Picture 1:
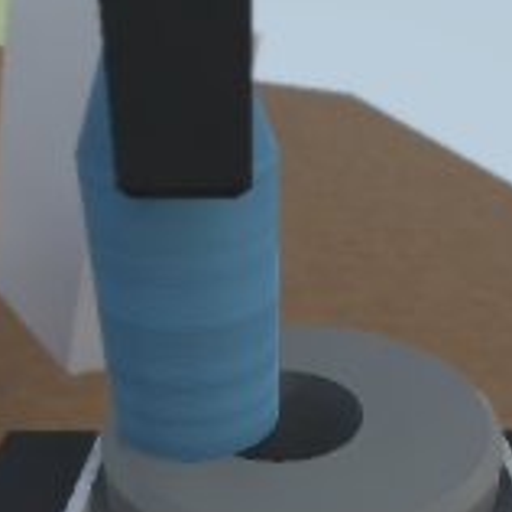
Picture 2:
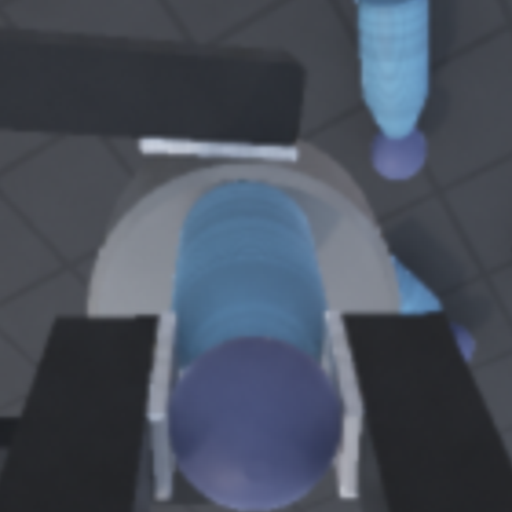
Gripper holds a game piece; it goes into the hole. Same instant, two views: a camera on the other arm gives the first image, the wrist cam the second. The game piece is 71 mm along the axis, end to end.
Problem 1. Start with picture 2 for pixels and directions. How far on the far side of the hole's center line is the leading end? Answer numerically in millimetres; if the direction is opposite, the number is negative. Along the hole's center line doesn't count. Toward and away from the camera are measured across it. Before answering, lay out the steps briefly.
Picture 2: leading end at (245, 245), hole at (243, 306)
Picture 1: leading end at (196, 414), hole at (278, 412)
Let g be the gap along the axis, d the offset away from picture 2's camera, and s the offset to the right in picture 2
s ≈ 0.8 mm
In picture 2 it looks -10.5 mm out along the axis: 0.4 g + 0.91 d - 0.01 s = -10.5
In picture 1 it looks -0.3 mm out along the axis: 0.84 g + 0.07 d + 0.53 s = -0.3
Solving: g = 0.1 mm, d = -11.6 mm
=> -11.6
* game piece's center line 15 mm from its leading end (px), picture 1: (189, 317)
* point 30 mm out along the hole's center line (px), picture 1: (277, 200)
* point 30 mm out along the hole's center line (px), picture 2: (247, 385)
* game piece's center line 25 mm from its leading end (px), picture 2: (248, 303)
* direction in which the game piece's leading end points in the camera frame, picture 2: [-0.03, -0.49, 0.87]
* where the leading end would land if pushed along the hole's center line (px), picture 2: (245, 244)
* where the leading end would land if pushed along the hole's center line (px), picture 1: (196, 415)
